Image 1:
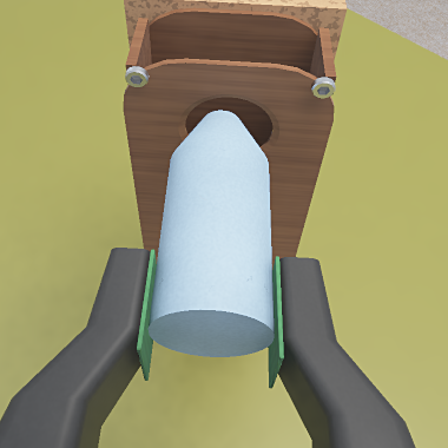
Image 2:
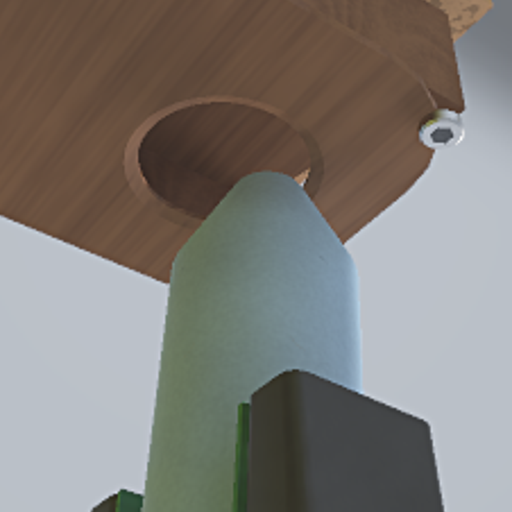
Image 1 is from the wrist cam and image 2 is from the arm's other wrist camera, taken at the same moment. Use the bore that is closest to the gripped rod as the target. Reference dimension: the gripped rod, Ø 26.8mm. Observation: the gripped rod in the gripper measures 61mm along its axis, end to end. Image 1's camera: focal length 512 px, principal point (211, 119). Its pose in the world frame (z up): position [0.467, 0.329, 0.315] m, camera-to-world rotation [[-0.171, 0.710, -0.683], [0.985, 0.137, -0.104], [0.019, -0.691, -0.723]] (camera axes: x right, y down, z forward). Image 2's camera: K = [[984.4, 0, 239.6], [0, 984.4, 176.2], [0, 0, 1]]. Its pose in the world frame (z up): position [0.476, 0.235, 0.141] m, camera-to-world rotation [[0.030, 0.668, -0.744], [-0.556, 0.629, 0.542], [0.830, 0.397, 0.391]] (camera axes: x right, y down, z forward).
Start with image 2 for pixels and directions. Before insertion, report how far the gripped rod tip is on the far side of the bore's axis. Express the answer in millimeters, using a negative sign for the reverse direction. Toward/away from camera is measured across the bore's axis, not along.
+1.8
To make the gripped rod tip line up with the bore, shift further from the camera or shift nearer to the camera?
nearer
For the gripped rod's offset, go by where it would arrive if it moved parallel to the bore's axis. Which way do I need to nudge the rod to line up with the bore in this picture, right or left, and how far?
Left, 7.0 mm
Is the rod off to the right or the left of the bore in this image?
The right
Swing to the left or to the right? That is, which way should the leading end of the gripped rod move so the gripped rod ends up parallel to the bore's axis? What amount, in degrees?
1.3 degrees left
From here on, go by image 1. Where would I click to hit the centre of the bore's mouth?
(228, 131)
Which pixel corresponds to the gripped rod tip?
(221, 123)
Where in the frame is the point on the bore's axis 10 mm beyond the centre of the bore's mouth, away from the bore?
(227, 156)
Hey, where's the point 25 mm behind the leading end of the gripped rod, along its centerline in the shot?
(217, 194)
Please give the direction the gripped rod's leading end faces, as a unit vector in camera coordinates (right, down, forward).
[0.05, -0.73, 0.68]
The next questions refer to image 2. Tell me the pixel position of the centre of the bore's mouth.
(223, 170)
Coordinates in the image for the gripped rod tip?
(268, 196)
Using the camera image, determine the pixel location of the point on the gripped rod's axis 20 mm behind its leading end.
(263, 302)
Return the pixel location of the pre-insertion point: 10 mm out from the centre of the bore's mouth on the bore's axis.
(221, 219)
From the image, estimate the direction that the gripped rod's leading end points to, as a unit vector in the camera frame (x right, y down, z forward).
[0.05, -0.73, 0.68]
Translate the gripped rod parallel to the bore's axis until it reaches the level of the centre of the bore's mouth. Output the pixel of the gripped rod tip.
(268, 179)
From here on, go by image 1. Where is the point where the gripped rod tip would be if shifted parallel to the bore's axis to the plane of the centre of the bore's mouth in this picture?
(222, 115)
